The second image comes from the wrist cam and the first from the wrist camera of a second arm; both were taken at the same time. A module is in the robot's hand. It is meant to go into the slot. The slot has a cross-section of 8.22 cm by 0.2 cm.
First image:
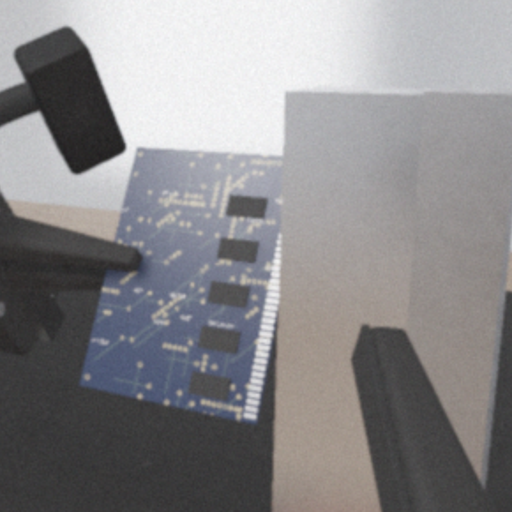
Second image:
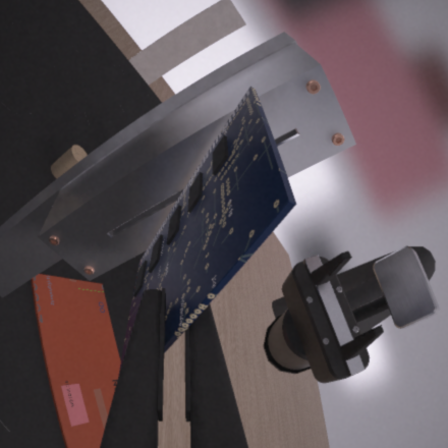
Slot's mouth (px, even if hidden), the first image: [295, 292]
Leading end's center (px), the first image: [283, 286]
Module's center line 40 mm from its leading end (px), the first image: [166, 270]
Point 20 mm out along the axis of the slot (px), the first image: [231, 283]
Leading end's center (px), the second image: [187, 187]
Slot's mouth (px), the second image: [194, 186]
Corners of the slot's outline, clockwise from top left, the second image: [111, 232], [291, 131], [294, 136], [114, 235]
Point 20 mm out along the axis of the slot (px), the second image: [193, 221]
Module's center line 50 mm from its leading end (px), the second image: [177, 299]
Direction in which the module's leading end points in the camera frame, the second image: [0.01, -0.67, 0.74]
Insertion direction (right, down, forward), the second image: [-0.02, -0.69, 0.73]
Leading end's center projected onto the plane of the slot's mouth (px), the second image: [188, 179]
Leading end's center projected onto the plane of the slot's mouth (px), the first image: [299, 288]
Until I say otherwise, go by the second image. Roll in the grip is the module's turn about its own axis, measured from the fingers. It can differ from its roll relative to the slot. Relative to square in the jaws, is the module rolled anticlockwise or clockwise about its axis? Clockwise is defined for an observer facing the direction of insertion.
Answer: Clockwise
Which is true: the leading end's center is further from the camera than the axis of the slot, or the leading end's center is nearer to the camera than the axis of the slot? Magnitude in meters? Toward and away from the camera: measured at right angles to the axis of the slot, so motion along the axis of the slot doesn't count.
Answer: Nearer, 0.0031 m
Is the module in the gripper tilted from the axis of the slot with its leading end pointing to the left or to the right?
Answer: Right
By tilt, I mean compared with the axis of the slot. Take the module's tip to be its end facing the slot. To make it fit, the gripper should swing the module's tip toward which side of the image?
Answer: Left
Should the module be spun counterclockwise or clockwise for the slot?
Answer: Clockwise
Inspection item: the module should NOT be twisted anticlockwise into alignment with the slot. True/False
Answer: True
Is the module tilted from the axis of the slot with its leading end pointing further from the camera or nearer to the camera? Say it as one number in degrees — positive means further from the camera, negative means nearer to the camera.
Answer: +1
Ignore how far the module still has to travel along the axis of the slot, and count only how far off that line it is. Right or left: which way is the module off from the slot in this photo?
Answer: It's off to the left.
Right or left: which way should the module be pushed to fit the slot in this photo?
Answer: It should be pushed to the right.
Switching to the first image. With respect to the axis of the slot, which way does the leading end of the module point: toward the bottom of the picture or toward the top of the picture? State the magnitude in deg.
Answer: 0 degrees
